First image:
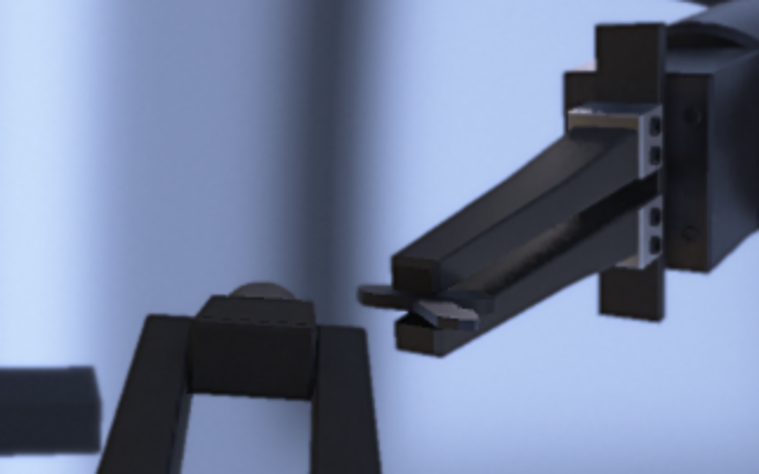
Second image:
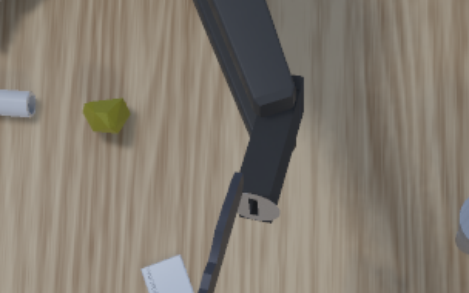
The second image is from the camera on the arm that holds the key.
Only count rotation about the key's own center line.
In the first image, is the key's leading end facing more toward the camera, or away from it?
toward

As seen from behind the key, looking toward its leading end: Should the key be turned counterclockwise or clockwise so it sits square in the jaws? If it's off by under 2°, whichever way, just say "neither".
clockwise

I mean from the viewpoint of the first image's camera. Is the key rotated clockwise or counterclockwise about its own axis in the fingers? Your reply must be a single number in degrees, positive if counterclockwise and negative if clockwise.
-8.1

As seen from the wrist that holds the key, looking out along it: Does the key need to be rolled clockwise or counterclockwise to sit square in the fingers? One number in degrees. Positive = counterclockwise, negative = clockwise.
-8.1

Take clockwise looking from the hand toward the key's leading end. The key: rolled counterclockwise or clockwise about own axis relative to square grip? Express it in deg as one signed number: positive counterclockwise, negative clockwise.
8.1
